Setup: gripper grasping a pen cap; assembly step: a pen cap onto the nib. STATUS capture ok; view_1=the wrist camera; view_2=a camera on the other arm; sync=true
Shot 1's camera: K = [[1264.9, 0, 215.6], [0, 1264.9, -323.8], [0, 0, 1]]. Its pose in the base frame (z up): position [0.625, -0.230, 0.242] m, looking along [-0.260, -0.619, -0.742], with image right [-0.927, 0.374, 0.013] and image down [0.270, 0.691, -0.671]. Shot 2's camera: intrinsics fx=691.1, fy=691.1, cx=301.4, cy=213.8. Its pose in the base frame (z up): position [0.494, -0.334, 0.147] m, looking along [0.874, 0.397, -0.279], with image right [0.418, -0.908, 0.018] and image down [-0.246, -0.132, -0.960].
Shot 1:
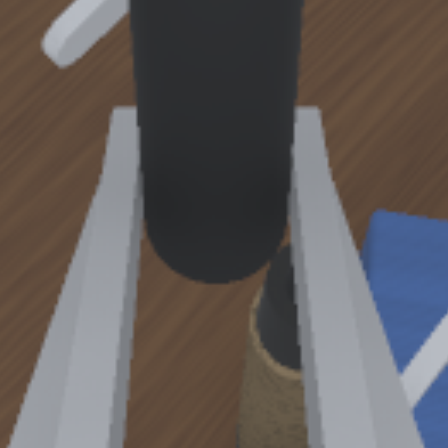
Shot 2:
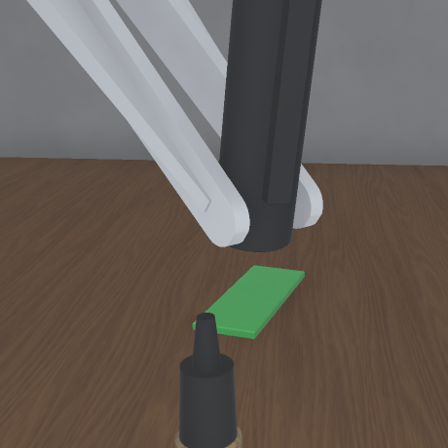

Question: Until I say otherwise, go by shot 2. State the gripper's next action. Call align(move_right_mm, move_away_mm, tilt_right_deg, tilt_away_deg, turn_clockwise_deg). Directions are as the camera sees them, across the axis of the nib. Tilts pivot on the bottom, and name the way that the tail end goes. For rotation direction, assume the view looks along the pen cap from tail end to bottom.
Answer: align(-9.0, -6.9, -5, 6, 0)
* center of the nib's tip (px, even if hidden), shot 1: [315, 255]
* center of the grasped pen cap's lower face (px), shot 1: [216, 213]
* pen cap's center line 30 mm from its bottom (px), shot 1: [216, 47]
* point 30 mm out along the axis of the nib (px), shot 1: [337, 151]
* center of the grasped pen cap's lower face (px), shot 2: [252, 236]
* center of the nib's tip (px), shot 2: [205, 316]
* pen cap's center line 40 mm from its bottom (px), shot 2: [274, 24]
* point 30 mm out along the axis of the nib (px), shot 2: [202, 159]
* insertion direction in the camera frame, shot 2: [-0.02, 0.96, 0.28]
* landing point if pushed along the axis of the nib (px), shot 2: [252, 300]
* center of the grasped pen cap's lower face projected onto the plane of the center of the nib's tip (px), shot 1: [214, 255]

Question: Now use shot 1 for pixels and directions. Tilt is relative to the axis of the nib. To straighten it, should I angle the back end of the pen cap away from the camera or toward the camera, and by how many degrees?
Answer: Toward the camera, 8 degrees

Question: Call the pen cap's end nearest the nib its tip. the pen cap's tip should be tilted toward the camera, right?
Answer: no
